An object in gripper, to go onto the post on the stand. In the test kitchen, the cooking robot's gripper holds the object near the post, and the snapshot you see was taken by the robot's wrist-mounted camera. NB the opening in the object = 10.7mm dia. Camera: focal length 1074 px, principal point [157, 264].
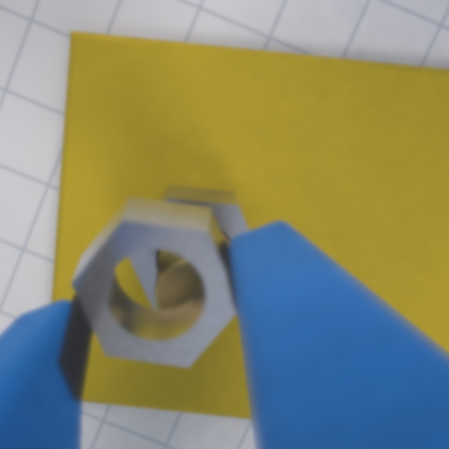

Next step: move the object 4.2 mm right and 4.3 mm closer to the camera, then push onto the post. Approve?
Not yet. That move goes the wrong way. Tilt the object's back end 5 degrees closer to the camera, pivoting on its leading end. Move the object 4.2 mm right and 4.3 mm farther from the camera. Then slide it straight on.
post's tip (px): [195, 298]
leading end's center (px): [161, 266]
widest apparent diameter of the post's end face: 81 px
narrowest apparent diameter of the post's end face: 77 px
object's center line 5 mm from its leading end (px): [158, 283]
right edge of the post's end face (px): [235, 301]
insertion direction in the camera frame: [0.04, -0.28, 0.96]
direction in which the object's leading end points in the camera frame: [0.07, -0.36, 0.93]
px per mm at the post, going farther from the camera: 8.0
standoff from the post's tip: 2.4 mm
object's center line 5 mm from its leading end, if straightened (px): [159, 279]
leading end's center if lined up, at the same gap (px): [195, 304]
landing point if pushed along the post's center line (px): [161, 261]
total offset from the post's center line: 6.0 mm
